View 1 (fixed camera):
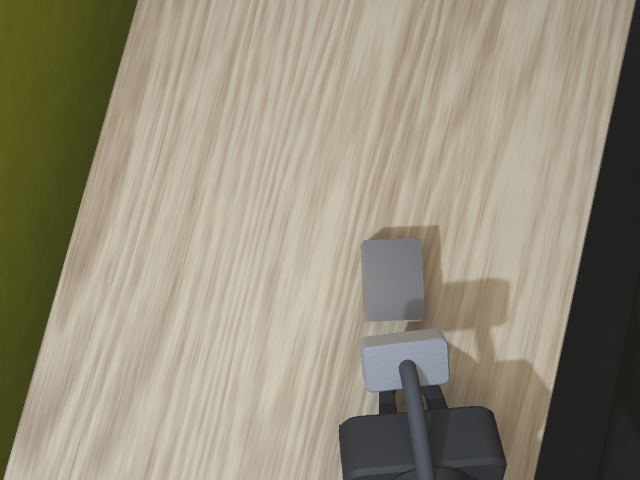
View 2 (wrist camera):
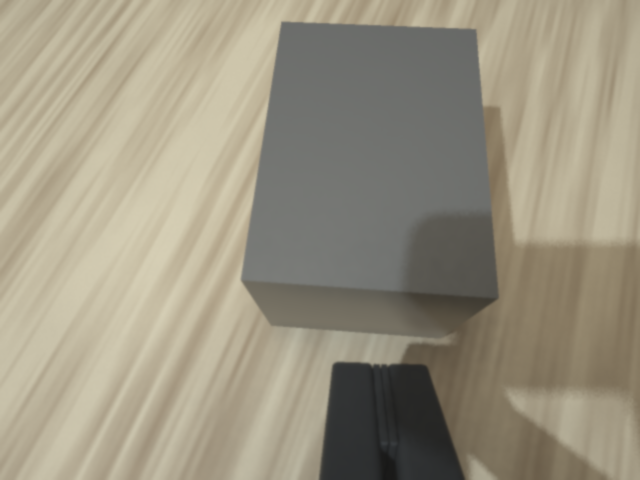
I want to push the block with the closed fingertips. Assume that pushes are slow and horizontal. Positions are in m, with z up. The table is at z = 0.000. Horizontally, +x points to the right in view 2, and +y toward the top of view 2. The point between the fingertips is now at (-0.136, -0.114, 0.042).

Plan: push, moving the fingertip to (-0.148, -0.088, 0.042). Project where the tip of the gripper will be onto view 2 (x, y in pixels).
(322, 270)

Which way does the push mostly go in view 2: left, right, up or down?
up

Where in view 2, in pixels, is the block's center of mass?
(365, 189)

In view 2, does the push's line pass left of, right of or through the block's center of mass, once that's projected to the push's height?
Left of it

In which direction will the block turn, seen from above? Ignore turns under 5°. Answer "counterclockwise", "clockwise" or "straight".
clockwise

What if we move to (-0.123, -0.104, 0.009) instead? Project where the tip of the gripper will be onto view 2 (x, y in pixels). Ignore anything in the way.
(407, 355)

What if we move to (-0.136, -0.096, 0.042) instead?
(373, 304)

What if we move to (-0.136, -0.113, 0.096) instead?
(437, 343)

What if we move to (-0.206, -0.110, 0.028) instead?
(89, 374)

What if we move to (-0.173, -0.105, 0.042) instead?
(210, 344)
